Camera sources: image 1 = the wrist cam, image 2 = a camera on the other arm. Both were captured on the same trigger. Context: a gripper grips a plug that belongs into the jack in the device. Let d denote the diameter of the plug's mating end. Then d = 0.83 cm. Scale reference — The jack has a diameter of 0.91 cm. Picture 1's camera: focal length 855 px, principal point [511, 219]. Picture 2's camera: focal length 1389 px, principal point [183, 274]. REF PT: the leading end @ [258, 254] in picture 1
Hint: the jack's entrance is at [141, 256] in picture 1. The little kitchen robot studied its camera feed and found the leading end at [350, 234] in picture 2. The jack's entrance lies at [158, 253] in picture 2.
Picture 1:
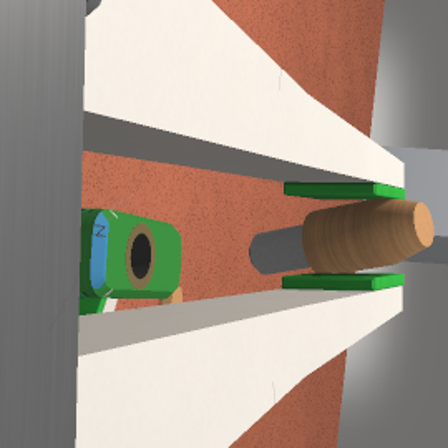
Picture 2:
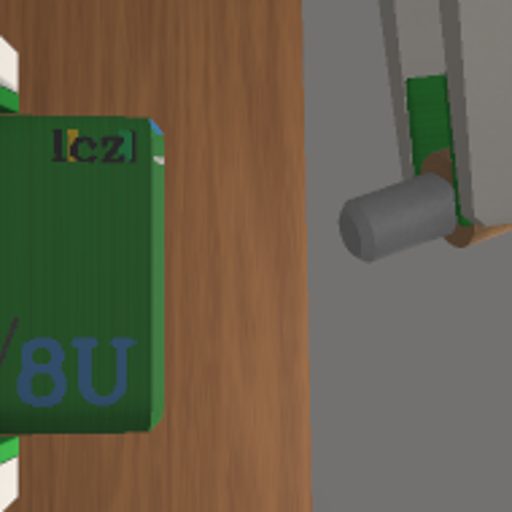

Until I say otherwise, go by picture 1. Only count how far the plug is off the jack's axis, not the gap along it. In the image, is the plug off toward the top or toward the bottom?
Top
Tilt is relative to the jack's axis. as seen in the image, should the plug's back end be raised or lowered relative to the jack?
it should be lowered.
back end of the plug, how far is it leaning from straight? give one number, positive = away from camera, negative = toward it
-18°
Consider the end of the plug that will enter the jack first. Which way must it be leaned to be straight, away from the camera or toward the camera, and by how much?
Toward the camera, 18°
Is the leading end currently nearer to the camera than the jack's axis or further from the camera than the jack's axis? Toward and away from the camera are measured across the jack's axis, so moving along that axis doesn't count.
Nearer
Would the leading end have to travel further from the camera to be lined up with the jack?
Yes
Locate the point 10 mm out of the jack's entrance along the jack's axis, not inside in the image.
[191, 257]
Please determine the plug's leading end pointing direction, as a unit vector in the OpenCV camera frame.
[-0.93, 0.17, 0.31]
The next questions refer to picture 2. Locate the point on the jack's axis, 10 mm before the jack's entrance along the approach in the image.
[239, 253]
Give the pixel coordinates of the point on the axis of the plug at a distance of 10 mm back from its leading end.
[419, 210]
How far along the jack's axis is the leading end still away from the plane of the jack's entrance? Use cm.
2.4 cm
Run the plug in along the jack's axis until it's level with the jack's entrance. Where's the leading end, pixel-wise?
[157, 233]
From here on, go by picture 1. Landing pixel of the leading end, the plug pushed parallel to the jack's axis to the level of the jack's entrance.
[135, 252]
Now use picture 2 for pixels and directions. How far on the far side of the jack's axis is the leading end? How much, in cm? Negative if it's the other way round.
+0.1
